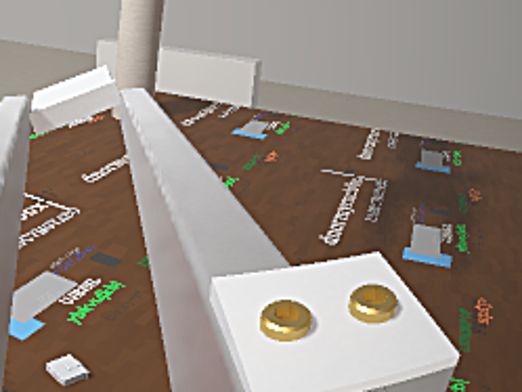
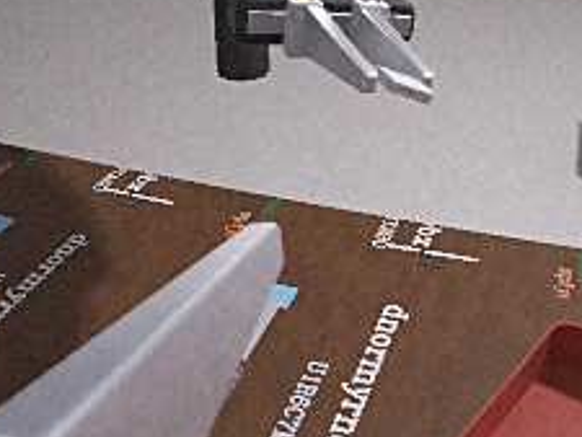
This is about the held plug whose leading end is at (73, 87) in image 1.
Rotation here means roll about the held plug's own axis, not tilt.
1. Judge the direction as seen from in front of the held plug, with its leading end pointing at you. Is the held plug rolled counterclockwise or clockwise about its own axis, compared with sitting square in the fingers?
Clockwise
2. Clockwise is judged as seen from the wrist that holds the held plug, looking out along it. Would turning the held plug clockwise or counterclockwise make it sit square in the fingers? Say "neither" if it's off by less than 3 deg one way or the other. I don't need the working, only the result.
Clockwise
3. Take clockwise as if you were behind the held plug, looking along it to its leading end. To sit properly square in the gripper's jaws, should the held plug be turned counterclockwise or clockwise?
Clockwise
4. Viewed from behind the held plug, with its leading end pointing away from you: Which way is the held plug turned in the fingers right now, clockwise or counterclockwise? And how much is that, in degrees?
Counterclockwise, 18 deg
